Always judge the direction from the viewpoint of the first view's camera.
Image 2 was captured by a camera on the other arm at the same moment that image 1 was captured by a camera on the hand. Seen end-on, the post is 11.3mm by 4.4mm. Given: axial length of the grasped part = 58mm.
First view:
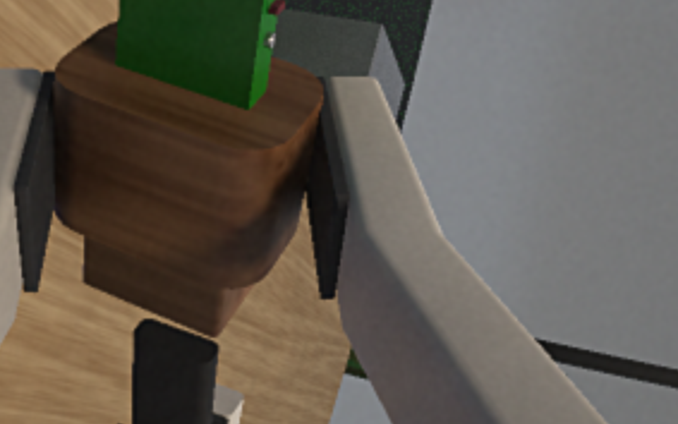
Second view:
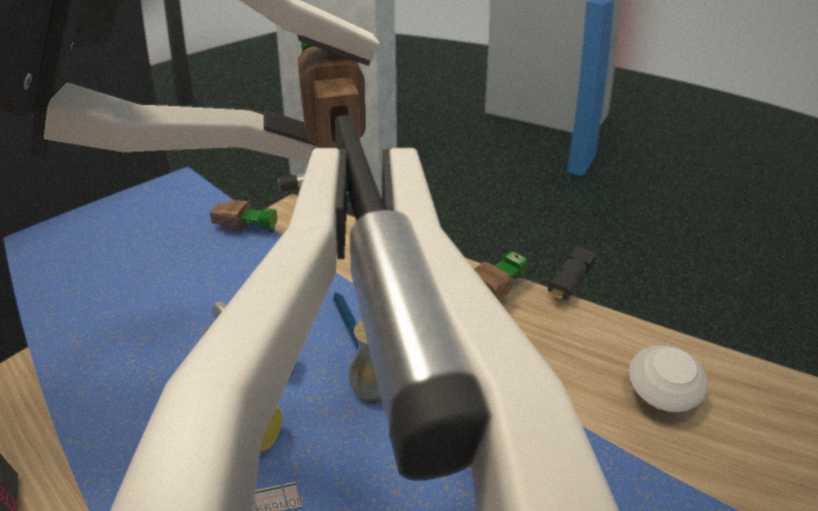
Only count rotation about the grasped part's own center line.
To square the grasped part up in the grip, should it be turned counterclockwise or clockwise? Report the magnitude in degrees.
counterclockwise, 26 degrees
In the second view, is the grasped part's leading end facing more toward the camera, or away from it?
toward
